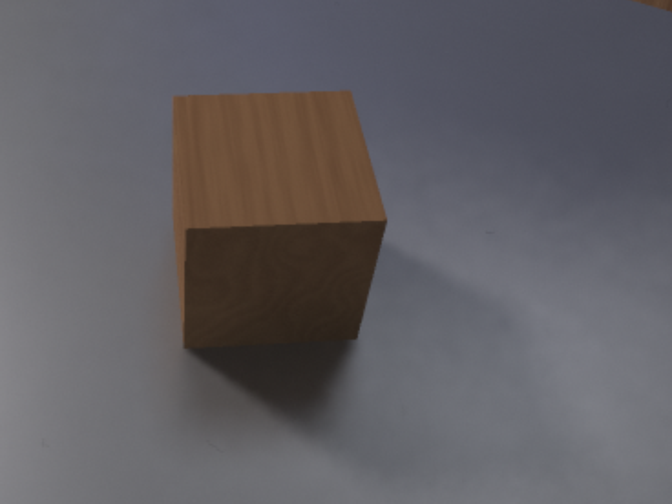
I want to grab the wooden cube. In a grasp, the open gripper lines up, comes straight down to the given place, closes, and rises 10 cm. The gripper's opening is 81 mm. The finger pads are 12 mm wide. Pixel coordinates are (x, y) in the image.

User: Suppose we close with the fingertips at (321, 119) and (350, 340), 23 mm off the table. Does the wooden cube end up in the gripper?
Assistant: Yes.
